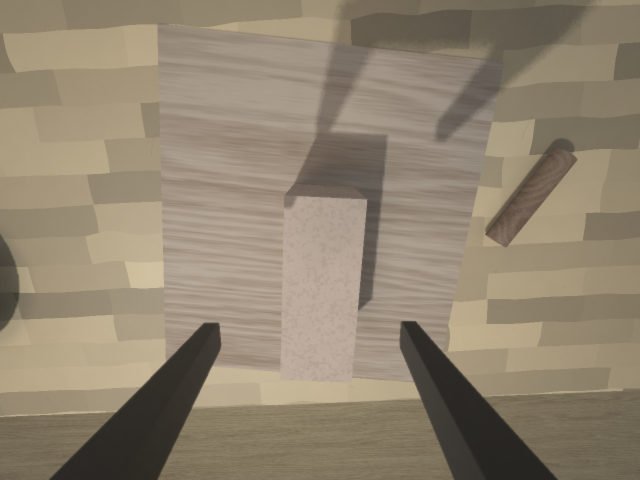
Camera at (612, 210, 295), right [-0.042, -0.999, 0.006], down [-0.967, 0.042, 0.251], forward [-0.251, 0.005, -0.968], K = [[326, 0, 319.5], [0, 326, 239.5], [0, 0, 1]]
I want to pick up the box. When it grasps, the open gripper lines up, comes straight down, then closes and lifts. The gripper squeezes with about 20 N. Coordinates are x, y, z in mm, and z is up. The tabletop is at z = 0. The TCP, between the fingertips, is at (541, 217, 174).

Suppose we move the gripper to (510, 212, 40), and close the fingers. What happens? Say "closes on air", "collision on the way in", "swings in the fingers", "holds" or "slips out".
holds

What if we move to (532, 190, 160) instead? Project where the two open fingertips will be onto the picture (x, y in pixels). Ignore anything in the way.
(289, 332) and (450, 331)

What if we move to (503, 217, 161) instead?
(237, 391) and (391, 390)

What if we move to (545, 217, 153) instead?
(232, 301) and (389, 300)

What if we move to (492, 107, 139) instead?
(446, 372) and (579, 371)
